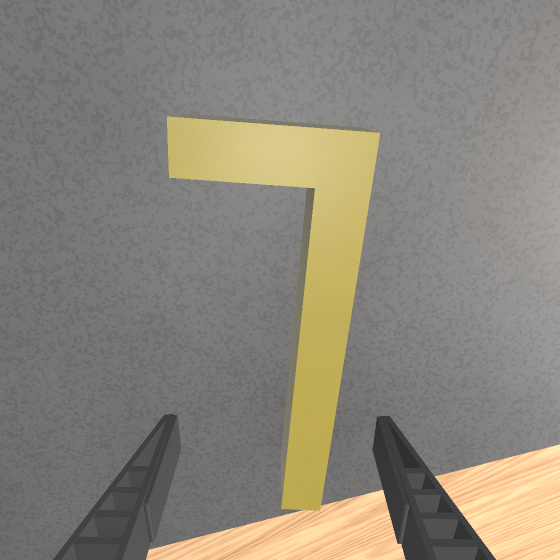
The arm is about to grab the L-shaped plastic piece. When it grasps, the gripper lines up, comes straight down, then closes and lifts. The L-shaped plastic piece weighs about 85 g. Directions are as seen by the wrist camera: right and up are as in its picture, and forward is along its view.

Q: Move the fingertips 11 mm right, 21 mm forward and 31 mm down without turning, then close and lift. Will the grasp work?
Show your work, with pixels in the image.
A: Open fingertips: (215, 484) and (387, 485)
Their height above the table: 19 mm
Way in: clear.
The fingers overlap it by 11 mm from their tips.
Width at the pads: 16 mm
Once gripped, the pads press on it head-on.
Weight: about 85 g
Center of mass: (303, 301), 86 mm horizontally from the middle of where it's gripped
The pads can hold that.
Answer: Yes.
